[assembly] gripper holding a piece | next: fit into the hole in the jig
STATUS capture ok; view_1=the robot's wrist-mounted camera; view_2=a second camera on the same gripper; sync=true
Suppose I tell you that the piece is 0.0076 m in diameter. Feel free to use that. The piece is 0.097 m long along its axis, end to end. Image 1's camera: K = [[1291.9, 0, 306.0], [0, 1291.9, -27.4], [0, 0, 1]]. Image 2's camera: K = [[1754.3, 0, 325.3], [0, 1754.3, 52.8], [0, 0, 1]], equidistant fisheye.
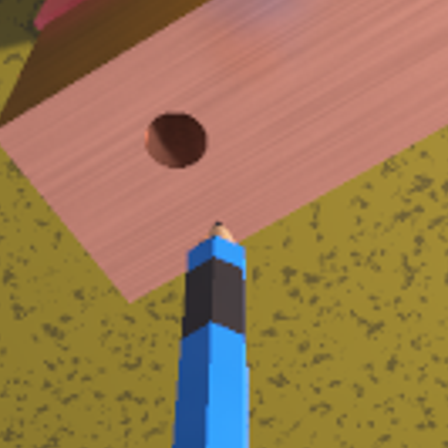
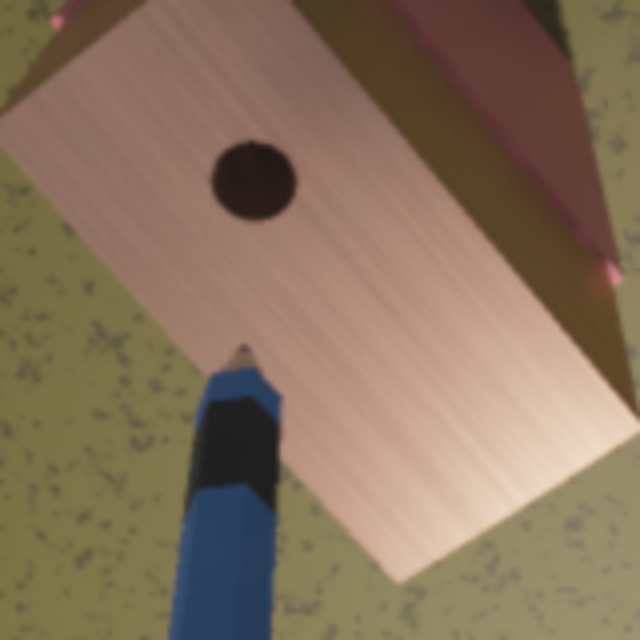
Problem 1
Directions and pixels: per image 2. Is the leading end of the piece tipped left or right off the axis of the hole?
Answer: Left
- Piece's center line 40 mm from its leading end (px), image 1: (211, 429)
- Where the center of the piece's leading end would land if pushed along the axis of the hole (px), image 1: (228, 137)
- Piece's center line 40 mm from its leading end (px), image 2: (221, 617)
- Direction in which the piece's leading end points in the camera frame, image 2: [0.00, -0.34, 0.94]
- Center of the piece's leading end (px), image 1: (218, 224)
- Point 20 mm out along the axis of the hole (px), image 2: (232, 261)
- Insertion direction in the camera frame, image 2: [0.06, -0.30, 0.95]
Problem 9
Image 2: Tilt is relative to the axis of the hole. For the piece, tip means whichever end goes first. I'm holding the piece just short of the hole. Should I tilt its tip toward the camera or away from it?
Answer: Away from the camera.
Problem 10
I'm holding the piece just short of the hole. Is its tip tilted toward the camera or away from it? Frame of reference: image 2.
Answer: Toward the camera.
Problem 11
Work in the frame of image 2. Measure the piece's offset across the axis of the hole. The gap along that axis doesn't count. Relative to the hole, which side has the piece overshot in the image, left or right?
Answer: Right
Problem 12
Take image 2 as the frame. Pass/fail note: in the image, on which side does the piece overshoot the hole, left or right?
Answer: Right
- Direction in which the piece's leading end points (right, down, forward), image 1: [-0.05, -0.30, 0.95]
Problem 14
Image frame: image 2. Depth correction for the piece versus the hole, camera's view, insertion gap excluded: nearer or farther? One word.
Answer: nearer
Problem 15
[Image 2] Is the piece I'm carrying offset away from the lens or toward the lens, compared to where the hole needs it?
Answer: It's offset away from the lens.
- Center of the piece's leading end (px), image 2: (244, 348)
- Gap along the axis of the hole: 0.0229 m
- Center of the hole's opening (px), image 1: (176, 140)
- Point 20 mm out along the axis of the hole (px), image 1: (161, 215)
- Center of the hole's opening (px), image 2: (253, 181)
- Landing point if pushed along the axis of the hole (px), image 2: (267, 247)
